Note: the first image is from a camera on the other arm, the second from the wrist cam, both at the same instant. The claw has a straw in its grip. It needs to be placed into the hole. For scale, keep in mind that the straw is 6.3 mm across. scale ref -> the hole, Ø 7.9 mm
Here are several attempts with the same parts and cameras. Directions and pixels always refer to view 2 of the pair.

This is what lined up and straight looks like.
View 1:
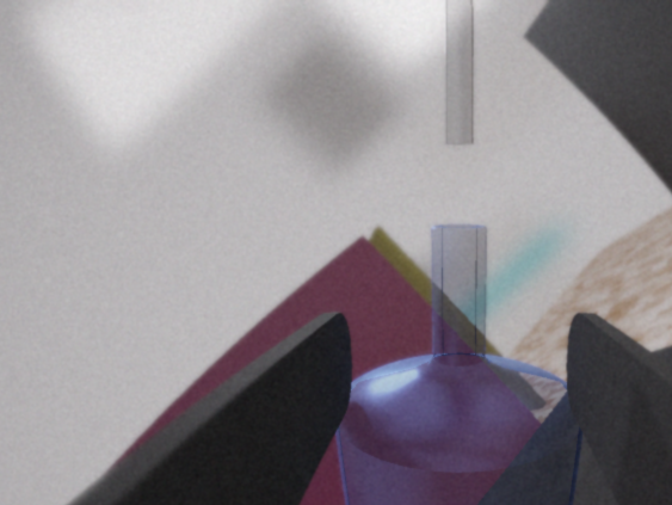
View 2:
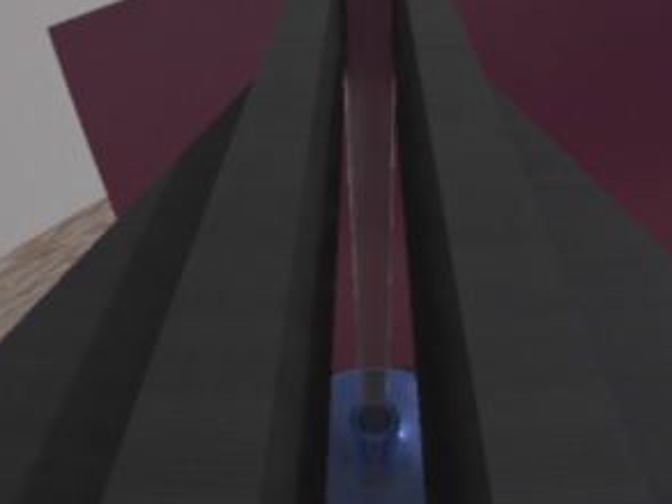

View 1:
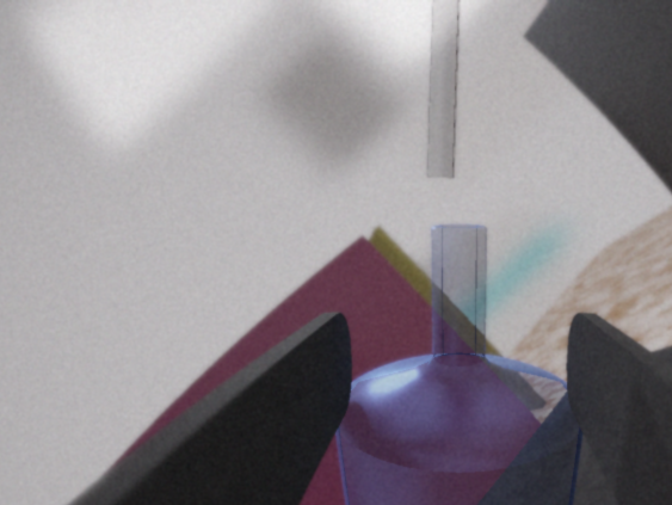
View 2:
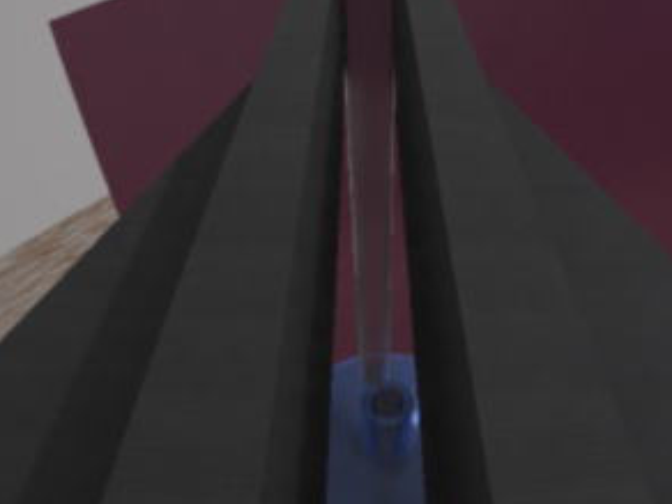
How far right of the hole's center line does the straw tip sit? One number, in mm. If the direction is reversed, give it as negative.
-2.9

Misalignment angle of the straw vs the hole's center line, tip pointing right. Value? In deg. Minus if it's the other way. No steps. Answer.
0.1

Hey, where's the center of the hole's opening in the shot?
[387, 402]
